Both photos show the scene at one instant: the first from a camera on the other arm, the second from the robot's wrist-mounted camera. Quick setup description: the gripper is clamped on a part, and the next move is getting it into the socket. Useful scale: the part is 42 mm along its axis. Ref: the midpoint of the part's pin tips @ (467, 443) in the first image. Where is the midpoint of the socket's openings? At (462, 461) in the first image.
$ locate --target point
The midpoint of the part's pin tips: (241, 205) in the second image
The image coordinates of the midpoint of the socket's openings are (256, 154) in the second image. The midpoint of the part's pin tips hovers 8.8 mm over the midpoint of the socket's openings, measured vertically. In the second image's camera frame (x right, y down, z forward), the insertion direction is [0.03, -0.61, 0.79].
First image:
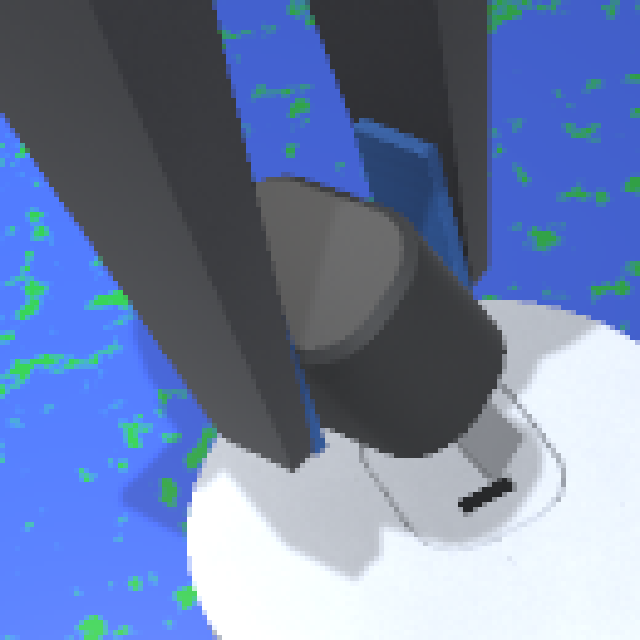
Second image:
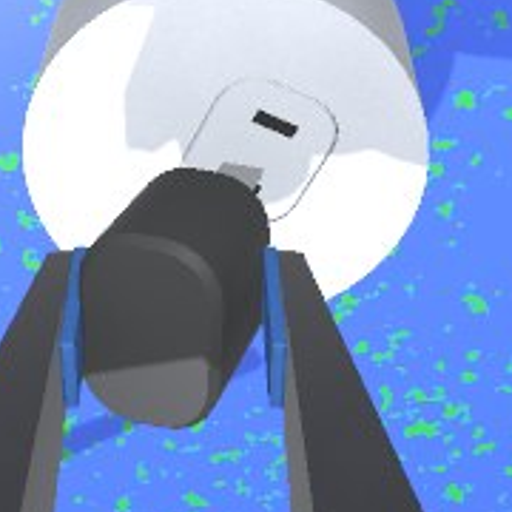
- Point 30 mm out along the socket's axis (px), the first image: (425, 300)
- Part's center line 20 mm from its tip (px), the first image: (390, 363)
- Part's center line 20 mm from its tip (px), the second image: (201, 261)
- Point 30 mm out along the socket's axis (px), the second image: (258, 269)
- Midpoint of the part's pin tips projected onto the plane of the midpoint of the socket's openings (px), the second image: (241, 174)
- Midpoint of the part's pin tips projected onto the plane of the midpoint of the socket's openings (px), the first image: (476, 487)
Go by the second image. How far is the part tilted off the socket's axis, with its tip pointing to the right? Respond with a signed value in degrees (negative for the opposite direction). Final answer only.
+17
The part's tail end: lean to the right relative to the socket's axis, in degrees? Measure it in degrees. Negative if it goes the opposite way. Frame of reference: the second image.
-17
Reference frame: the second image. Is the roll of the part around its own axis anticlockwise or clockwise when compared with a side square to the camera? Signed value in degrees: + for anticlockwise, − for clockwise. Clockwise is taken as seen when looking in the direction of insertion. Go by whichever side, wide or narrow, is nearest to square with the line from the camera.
+29
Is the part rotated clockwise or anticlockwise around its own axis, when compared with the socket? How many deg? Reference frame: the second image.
Anticlockwise, 26°
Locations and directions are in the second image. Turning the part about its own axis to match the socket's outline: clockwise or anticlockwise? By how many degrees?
Clockwise, 26°
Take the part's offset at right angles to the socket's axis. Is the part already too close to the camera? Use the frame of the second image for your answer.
No
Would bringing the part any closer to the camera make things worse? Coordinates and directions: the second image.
No
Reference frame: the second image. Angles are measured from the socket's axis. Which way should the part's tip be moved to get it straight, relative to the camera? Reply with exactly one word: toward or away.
toward
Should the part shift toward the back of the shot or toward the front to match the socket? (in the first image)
Toward the back
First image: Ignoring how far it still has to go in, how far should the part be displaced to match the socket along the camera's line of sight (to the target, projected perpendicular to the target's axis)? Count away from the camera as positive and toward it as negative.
+4.5 mm
